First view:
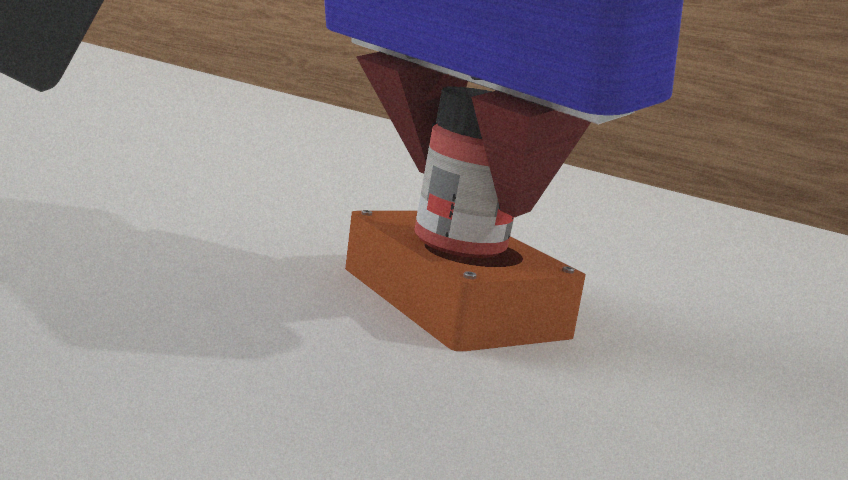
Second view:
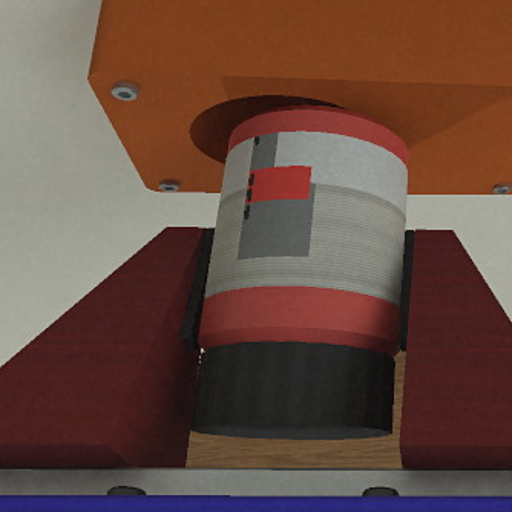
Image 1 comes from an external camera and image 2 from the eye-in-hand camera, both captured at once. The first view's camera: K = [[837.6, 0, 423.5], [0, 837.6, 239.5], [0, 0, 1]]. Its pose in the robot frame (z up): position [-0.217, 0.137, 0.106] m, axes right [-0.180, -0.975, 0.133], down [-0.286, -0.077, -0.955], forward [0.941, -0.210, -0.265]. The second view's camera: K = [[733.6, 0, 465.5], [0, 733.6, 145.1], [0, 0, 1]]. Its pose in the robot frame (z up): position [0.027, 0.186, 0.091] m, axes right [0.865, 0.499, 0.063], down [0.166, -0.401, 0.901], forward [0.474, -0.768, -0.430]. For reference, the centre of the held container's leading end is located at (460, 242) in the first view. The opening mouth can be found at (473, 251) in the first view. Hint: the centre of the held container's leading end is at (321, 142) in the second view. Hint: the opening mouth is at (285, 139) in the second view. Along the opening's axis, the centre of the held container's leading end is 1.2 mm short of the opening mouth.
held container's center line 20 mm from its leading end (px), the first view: (470, 190)
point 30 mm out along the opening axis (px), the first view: (486, 170)
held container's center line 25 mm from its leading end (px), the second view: (309, 263)
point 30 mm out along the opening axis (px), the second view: (278, 286)
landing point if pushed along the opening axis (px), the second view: (321, 137)
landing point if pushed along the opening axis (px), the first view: (459, 245)
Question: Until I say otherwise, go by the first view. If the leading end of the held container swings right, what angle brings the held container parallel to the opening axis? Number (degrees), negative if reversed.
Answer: 2
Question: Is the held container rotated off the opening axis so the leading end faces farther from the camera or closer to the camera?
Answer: farther
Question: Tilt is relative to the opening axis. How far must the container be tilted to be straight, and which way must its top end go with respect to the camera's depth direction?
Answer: 3 degrees, top end away from the camera
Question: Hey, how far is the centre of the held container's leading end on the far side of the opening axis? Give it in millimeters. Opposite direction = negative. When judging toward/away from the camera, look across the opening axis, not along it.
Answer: 5.1
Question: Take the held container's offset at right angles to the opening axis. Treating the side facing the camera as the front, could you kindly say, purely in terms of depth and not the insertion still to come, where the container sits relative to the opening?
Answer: Behind it
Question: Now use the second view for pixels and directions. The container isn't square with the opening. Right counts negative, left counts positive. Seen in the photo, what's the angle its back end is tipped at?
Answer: 4°
